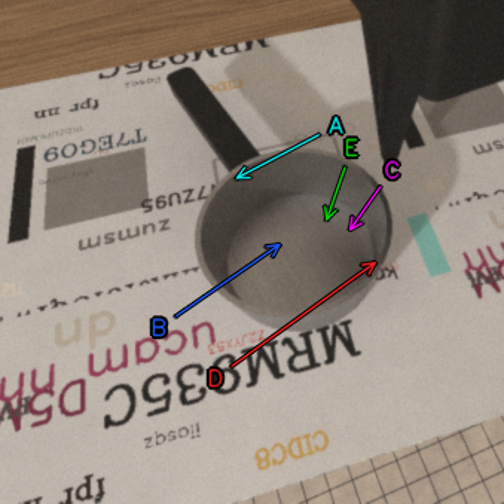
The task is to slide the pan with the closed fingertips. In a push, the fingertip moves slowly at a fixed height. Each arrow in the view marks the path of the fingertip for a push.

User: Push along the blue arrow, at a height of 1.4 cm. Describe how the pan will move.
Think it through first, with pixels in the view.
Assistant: The push goes from (175, 316) to (279, 244).
In the view, it goes mostly right.
The center of mass is at (290, 234).
The push's line passes through the center of mass.
Pushing right, through the center of mass, slides it with almost no turn.
Answer: It slides along with almost no turn.
